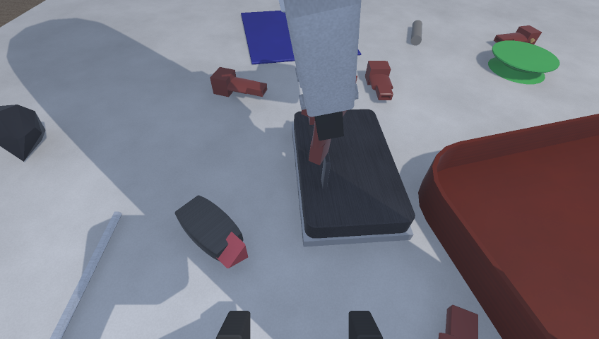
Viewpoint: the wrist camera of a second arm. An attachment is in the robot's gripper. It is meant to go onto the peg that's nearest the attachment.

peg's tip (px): [327, 157]
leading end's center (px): [318, 156]
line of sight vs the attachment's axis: 44°
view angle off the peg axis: 44°
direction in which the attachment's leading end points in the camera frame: [-0.07, 0.65, 0.76]
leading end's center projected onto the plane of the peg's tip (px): [318, 158]
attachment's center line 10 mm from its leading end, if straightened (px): [320, 142]

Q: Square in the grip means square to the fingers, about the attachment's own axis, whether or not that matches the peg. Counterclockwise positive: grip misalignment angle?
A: -31°

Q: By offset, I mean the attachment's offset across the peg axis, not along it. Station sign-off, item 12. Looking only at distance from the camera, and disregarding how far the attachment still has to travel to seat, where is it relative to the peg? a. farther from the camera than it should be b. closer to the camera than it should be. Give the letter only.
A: b

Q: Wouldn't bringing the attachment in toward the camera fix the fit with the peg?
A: No

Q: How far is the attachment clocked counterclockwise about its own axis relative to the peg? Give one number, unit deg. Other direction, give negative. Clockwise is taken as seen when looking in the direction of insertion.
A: -31

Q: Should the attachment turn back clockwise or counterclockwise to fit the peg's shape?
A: counterclockwise

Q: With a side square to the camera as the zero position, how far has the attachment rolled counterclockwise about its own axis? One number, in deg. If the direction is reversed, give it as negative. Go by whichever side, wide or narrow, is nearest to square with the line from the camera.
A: -17

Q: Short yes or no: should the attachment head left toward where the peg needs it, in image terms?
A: No

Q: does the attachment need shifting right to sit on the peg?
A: yes
